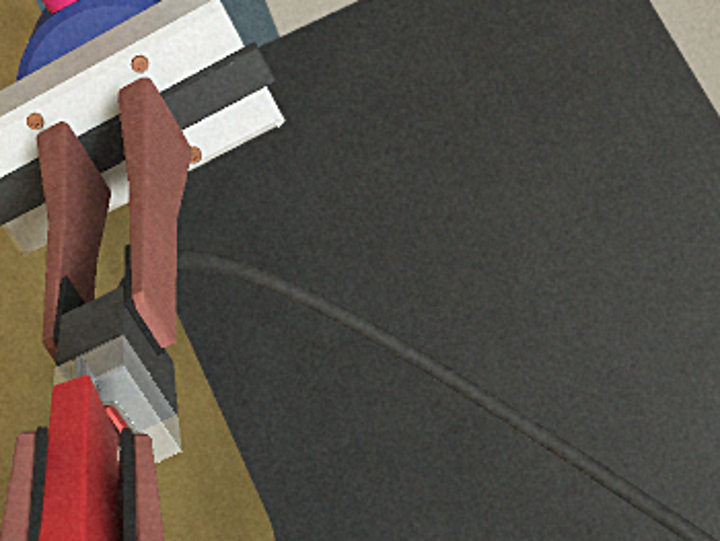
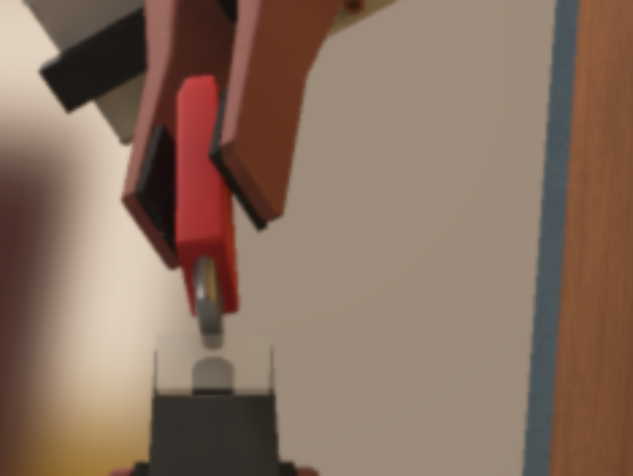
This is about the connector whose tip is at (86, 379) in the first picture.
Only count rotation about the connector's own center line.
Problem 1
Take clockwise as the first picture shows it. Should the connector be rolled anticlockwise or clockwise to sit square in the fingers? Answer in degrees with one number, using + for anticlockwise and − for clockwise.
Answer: -23
